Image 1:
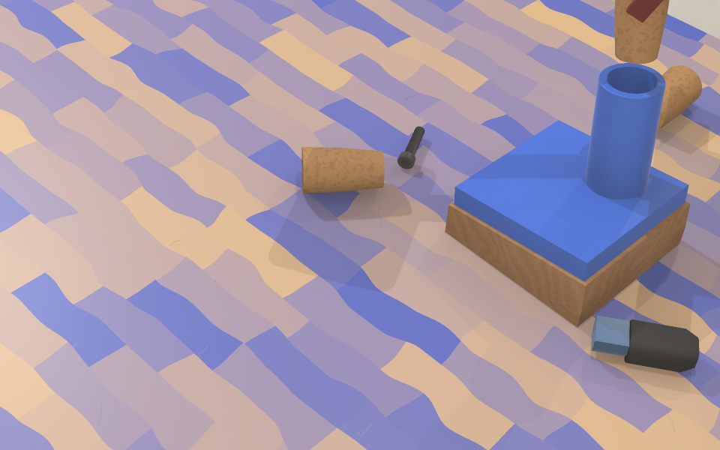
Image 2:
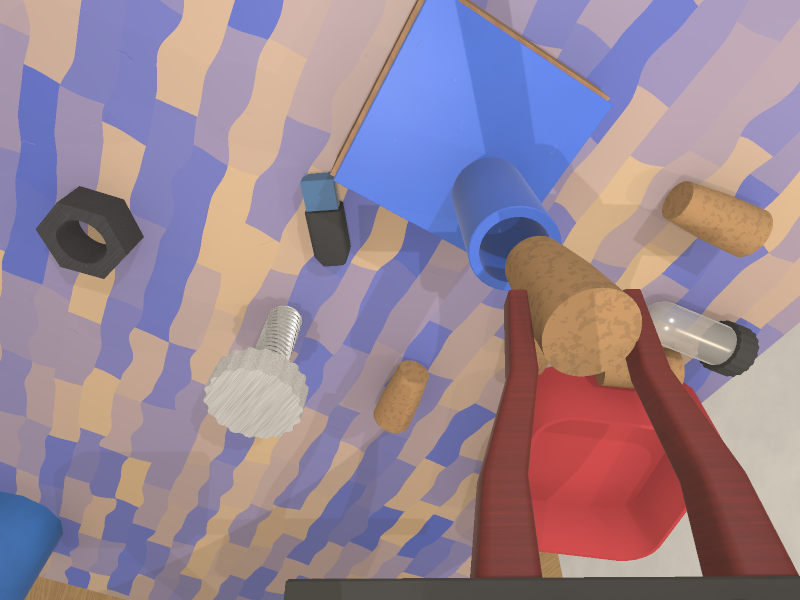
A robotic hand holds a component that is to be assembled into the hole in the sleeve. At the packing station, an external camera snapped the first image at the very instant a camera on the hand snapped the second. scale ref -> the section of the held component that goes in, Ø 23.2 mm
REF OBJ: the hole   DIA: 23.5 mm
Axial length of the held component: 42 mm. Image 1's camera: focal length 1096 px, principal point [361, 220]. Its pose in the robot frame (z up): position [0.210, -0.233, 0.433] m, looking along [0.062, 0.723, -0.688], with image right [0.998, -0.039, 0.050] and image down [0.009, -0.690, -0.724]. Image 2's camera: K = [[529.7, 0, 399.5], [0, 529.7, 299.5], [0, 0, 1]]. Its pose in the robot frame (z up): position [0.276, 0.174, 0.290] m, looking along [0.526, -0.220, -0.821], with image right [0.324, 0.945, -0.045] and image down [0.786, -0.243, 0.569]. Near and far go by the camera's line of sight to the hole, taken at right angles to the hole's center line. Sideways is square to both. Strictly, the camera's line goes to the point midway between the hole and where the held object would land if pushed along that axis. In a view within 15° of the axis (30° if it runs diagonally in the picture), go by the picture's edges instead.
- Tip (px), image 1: [636, 54]
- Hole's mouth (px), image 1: [632, 79]
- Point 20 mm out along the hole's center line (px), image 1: [638, 42]
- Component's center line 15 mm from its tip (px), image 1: [639, 24]
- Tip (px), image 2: [535, 265]
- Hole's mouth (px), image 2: [514, 250]
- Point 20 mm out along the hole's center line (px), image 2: [527, 278]
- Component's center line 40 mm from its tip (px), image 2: [587, 329]
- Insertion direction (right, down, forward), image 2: [0.00, -0.49, 0.87]
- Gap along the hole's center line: 0.0109 m
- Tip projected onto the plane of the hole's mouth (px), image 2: [527, 250]
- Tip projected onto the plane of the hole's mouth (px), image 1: [632, 75]
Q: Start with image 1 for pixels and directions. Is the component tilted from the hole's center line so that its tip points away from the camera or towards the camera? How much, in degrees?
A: Towards, 5°
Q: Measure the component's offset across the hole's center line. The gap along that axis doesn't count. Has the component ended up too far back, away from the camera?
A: Yes
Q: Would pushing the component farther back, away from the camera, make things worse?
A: Yes
